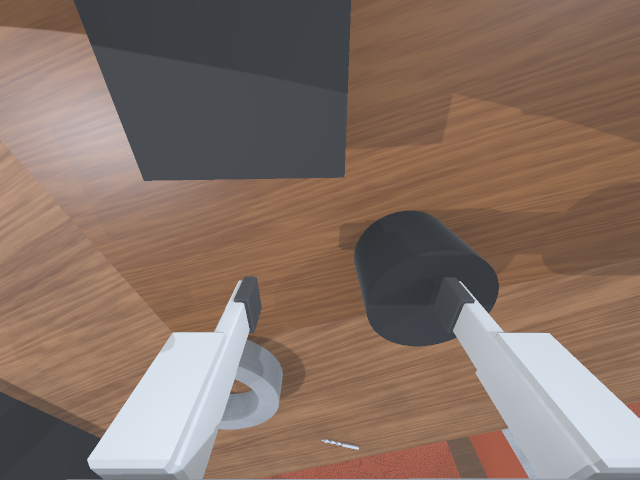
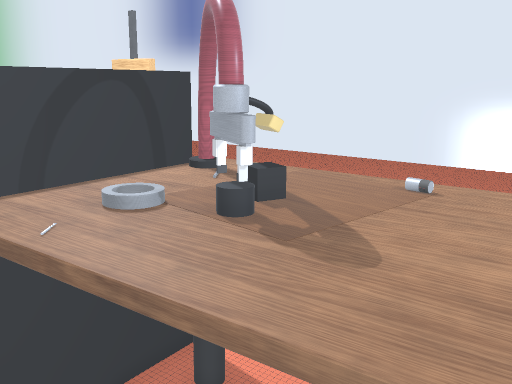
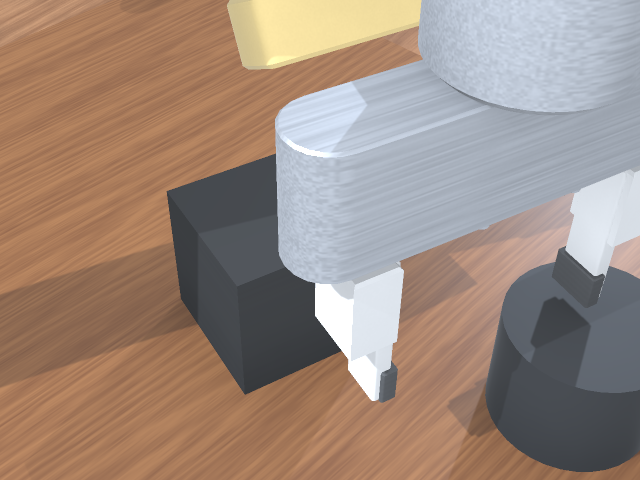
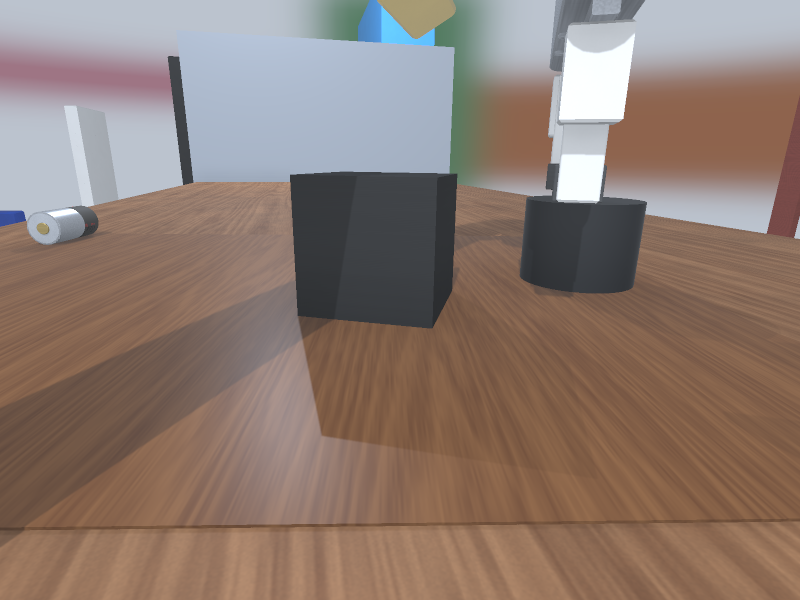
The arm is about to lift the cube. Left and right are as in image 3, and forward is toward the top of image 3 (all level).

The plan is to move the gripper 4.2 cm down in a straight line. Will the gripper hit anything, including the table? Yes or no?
Yes
